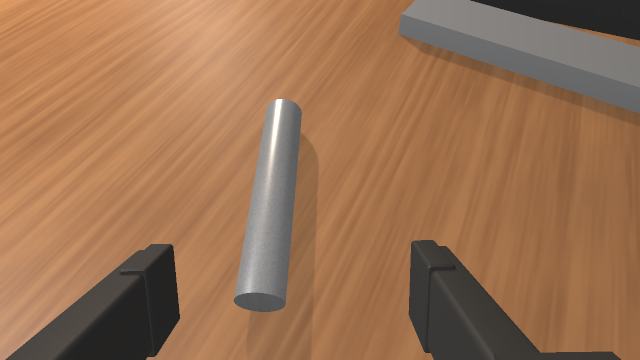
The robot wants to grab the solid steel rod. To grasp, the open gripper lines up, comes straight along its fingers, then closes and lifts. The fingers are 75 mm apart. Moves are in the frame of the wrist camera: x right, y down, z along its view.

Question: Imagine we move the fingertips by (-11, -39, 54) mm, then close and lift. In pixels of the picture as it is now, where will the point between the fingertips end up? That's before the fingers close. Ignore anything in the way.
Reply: (276, 166)

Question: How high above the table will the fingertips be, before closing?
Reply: 14 mm

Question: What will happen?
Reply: It's held firmly, and lifts cleanly.

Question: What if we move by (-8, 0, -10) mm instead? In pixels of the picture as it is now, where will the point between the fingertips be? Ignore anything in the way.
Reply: (266, 289)

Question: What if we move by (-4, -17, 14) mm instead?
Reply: (284, 223)
